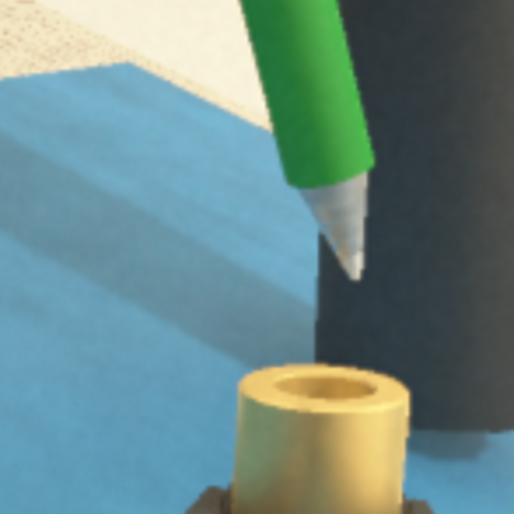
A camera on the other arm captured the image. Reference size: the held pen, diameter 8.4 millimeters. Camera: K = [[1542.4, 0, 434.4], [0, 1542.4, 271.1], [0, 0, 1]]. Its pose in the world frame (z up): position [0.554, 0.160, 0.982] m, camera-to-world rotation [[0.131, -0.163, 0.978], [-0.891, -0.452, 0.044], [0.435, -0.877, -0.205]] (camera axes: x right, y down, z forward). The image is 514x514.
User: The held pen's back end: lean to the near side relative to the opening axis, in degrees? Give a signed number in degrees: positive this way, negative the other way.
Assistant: +12
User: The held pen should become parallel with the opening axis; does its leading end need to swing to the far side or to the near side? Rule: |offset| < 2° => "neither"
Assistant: Near side
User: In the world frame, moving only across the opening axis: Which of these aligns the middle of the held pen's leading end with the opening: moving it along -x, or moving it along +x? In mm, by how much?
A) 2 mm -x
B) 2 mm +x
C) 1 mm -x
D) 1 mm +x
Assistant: A
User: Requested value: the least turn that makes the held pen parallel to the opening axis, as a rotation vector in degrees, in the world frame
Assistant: [15, 13, -5]
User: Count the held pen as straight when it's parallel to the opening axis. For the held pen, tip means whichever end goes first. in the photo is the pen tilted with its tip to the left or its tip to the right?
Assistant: right
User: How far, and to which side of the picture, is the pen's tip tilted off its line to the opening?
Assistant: 17° to the right
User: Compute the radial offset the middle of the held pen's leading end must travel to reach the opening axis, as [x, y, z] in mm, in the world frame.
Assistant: [-2.5, 1.7, -0.7]
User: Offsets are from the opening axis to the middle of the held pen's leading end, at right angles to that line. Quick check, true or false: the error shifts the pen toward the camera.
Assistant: False
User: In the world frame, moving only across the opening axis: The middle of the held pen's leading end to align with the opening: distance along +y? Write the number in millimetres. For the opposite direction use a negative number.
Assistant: +2
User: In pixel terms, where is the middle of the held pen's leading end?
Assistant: [356, 278]
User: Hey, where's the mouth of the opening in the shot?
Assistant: [324, 385]
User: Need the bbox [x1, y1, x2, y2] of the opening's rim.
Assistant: [274, 373, 374, 398]
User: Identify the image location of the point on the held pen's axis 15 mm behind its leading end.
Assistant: [319, 130]
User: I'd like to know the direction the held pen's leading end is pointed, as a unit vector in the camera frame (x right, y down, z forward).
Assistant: [0.20, 0.90, 0.38]
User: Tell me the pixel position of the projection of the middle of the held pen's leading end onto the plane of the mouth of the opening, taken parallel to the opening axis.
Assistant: [348, 381]
